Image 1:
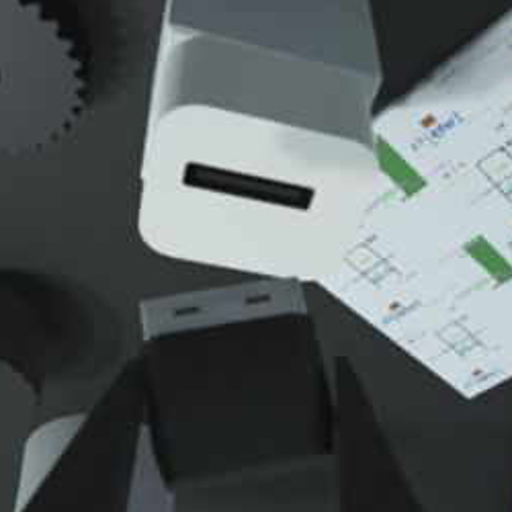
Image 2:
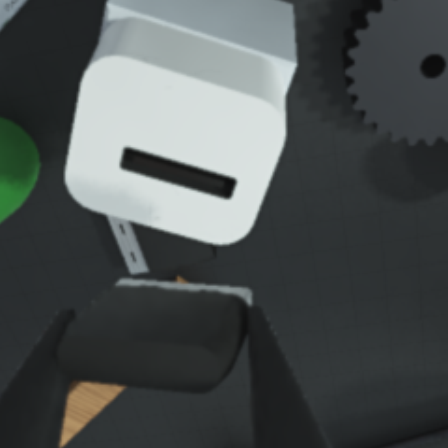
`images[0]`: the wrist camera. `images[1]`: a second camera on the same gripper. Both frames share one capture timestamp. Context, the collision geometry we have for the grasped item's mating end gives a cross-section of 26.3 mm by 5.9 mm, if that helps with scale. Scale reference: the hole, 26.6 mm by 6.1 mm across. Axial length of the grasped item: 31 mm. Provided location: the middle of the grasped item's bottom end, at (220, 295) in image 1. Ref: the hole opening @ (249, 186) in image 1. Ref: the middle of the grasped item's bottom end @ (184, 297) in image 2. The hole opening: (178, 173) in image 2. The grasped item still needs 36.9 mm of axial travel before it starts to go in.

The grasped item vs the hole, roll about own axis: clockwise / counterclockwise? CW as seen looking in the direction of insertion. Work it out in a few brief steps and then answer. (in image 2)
Across its leading end, its midline runs from (119, 292) to (251, 302)
Matched to the hole, that would run from (121, 272) to (247, 322)
So it's rolled about 18° counterclockwise
=> Counterclockwise

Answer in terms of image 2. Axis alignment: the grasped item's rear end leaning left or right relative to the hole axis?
Left

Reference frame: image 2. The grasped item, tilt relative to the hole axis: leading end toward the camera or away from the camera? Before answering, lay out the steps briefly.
Leading end at (184, 297)
30 mm back along its center line: (139, 361)
If it were straight, that would be at (168, 409)
The difference has a component of 35.3 px toward the camera
At about 4.38 px/mm, that's 35.3 / 4.38 = 8.1 mm
Its rear end leans asin(8.1 / 30) = 16° that way, so its leading end points away from the camera
=> Away

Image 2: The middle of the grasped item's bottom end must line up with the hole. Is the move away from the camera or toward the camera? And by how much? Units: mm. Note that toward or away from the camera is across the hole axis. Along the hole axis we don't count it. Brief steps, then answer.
Image 2: leading end at (184, 297), hole at (178, 173)
Image 1: leading end at (220, 295), hole at (249, 186)
Let g be the gap along the axis, d the offset away from image 2's camera, and s the offset to the right in image 2
s ≈ 5.4 mm
In image 2 it looks 22.8 mm out along the axis: 0.49 g + 0.87 d - 0.03 s = 22.8
In image 1 it looks 17.7 mm out along the axis: 0.61 g - 0.79 d - 0.09 s = 17.7
Solving: g = 37.0 mm, d = 5.6 mm
=> 5.6 mm toward

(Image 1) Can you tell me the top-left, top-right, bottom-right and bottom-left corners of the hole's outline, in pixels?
(186, 160), (317, 188), (308, 211), (180, 185)

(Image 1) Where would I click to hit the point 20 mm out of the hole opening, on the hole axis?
(249, 254)

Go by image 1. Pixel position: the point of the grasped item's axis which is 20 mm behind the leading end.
(239, 406)

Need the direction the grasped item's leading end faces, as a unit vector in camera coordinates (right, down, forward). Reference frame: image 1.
[-0.19, -0.92, 0.35]

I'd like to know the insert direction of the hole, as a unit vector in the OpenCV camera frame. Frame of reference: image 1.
[-0.04, -0.78, 0.62]

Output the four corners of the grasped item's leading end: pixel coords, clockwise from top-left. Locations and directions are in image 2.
(118, 278), (251, 288), (251, 316), (120, 305)

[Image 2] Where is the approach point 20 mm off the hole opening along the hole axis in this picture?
(169, 221)

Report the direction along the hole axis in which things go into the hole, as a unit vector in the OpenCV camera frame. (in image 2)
[0.05, -0.65, 0.76]

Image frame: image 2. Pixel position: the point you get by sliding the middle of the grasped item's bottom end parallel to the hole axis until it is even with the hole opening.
(198, 199)

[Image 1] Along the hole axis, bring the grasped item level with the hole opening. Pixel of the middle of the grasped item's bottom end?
(225, 160)
